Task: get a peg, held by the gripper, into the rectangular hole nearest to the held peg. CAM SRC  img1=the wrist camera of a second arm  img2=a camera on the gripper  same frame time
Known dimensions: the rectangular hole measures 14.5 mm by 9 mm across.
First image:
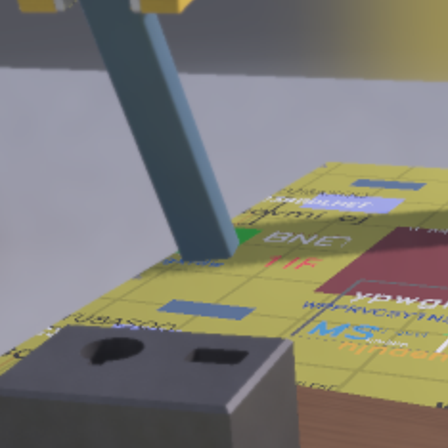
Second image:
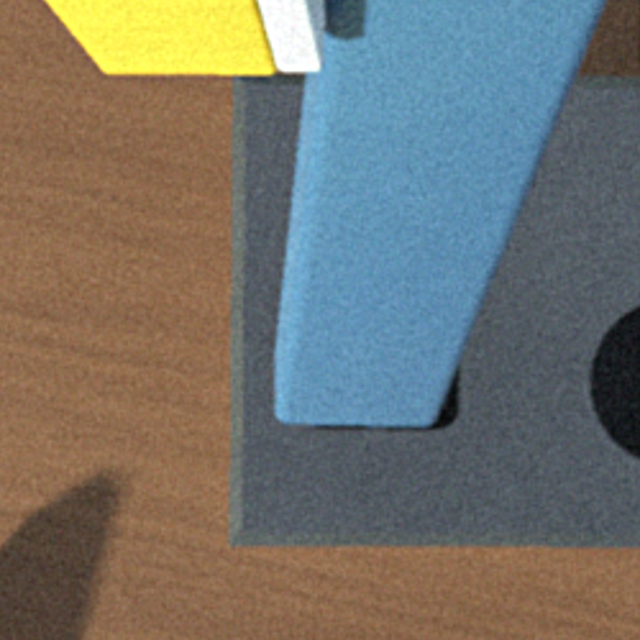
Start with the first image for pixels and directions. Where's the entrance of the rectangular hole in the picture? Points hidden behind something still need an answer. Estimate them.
[216, 356]
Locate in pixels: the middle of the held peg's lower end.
[210, 251]
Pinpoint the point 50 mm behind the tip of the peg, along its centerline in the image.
[137, 58]
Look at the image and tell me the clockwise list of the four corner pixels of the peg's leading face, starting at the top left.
[190, 244], [240, 240], [231, 258], [181, 262]
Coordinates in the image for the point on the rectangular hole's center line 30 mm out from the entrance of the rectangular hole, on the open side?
[205, 235]
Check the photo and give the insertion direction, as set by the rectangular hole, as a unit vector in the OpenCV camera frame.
[0.05, 0.92, 0.38]
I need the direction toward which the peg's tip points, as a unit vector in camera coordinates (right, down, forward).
[0.26, 0.76, 0.60]
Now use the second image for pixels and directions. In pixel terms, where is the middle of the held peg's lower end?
[356, 381]
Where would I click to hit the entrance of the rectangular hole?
[381, 380]
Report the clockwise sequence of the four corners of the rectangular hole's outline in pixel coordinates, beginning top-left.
[303, 331], [460, 332], [459, 429], [303, 428]
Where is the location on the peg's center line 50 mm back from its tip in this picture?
[430, 88]
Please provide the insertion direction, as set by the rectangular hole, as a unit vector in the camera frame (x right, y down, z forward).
[-0.02, 0.01, 1.00]
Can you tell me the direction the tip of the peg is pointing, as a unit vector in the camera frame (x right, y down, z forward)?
[-0.15, 0.32, 0.94]
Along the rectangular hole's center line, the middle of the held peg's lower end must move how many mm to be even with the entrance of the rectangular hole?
26 mm
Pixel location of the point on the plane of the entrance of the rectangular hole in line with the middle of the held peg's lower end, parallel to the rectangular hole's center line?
[371, 380]
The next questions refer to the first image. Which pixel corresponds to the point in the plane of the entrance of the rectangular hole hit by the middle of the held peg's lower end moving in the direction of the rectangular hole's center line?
[219, 356]
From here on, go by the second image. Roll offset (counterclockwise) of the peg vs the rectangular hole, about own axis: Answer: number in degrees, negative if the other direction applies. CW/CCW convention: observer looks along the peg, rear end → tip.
0
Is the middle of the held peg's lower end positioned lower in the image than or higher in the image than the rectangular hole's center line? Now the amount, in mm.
0 mm
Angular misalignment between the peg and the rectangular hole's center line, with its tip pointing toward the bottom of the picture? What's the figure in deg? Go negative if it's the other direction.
18
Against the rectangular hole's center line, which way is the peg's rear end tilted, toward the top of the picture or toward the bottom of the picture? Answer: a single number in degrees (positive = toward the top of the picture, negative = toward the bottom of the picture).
18
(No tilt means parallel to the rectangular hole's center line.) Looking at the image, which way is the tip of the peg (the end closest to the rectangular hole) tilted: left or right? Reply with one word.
left
